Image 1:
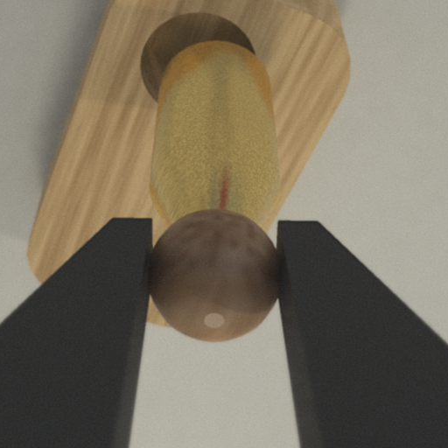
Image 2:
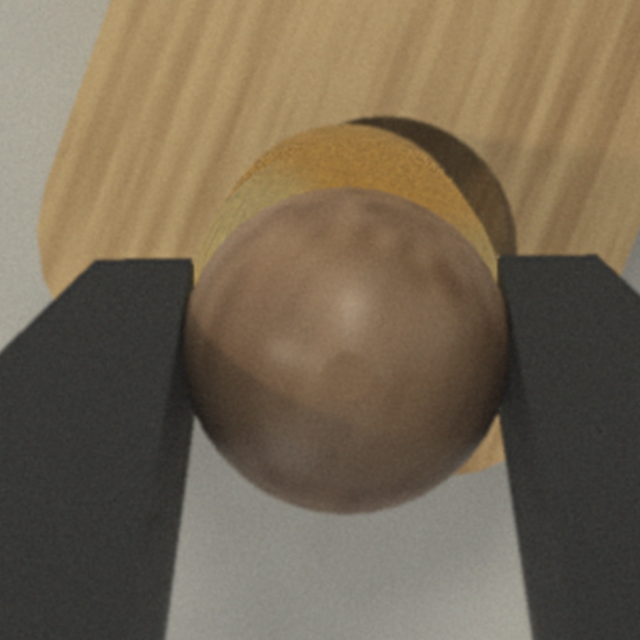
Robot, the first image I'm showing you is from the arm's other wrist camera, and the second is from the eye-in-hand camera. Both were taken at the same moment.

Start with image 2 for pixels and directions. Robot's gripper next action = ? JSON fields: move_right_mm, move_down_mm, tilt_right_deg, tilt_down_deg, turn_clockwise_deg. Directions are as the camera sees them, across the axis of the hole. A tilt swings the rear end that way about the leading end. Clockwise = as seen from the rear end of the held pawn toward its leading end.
{"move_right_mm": 3.1, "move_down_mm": 0.5, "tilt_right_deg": 0, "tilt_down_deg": 0, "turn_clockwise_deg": 0}
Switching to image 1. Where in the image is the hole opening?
(198, 67)
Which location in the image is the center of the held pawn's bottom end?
(215, 91)
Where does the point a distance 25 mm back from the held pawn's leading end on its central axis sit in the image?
(214, 170)
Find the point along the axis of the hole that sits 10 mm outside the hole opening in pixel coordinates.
(197, 94)
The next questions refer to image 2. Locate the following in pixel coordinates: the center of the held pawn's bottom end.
(345, 252)
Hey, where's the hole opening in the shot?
(383, 249)
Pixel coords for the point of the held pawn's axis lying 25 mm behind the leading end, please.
(345, 293)
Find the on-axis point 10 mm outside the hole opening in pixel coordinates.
(385, 263)
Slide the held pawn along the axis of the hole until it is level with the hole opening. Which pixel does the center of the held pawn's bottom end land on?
(345, 242)
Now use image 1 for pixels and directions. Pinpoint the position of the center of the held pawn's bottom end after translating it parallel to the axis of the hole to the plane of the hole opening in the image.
(215, 70)
